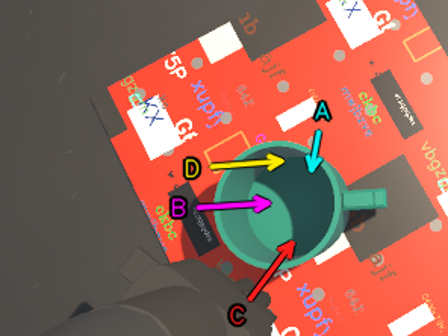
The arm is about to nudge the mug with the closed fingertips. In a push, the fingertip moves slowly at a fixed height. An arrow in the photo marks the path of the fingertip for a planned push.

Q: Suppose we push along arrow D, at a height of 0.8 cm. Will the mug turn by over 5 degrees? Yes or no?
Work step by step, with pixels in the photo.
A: The push goes from (212, 166) to (281, 161).
In the photo, it goes mostly right.
The center of mass is at (298, 204). Projected to the push's height, it's at (303, 205).
The push's line passes above the center of mass.
Pushing right, above the center of mass, turns it clockwise.
Answer: Yes
